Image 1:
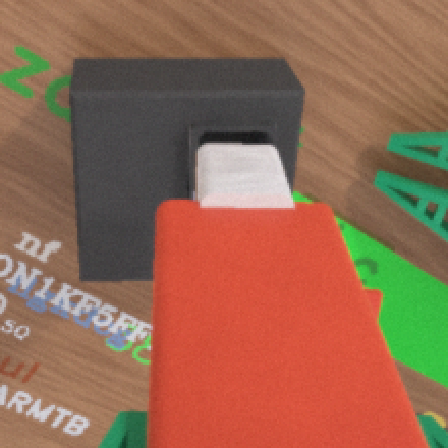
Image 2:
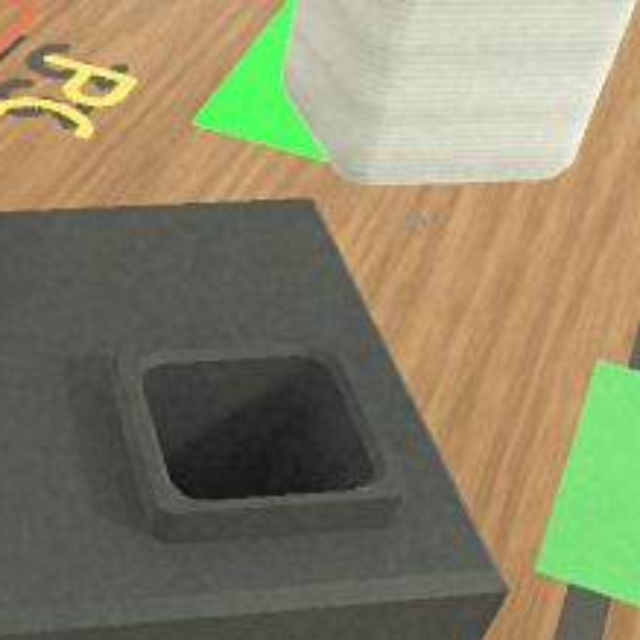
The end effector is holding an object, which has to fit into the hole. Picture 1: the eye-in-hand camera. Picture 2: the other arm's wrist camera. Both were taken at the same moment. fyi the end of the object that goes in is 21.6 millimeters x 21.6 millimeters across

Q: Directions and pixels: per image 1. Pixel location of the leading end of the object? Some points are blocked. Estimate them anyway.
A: (235, 178)
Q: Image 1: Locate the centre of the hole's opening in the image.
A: (232, 165)
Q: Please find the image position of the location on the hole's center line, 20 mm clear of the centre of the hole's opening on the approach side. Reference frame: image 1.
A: (242, 196)
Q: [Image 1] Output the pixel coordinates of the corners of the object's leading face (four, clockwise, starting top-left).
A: (198, 143), (276, 144), (269, 212), (195, 210)
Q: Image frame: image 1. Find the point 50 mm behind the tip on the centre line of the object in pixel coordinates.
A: (254, 288)
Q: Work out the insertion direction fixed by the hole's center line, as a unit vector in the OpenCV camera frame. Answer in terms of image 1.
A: [-0.07, -0.50, 0.87]
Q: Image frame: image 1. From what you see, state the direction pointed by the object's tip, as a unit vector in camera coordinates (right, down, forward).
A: [0.00, -0.49, 0.87]
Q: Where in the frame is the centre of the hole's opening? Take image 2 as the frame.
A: (256, 417)
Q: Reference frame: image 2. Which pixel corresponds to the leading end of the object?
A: (417, 128)
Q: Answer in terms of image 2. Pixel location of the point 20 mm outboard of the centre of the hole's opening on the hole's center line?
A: (297, 248)
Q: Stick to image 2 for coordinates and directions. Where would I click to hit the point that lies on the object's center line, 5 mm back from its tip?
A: (434, 69)
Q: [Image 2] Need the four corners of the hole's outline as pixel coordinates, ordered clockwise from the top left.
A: (136, 358), (325, 346), (385, 481), (178, 496)
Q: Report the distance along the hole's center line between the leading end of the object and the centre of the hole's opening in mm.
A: 28.7 mm
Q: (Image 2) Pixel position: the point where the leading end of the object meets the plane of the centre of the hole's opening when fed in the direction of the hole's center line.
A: (337, 386)
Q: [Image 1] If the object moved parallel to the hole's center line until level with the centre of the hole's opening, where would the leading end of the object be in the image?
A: (221, 135)
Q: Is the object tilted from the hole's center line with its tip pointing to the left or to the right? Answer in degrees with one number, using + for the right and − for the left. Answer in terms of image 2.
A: +1
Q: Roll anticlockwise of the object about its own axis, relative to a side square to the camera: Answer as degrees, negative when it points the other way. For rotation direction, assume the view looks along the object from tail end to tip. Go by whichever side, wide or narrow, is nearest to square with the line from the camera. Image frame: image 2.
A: +27
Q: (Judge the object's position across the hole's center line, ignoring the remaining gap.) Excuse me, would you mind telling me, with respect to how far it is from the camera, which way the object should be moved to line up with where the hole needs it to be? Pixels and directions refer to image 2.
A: Nearer the camera
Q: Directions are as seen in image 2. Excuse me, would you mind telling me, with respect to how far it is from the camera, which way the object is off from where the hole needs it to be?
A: Too far from the camera
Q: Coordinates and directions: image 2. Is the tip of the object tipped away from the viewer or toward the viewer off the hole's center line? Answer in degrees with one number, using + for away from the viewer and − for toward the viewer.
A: -4
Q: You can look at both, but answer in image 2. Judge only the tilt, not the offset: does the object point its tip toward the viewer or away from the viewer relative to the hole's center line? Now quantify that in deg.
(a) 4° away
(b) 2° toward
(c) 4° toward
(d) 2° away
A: c
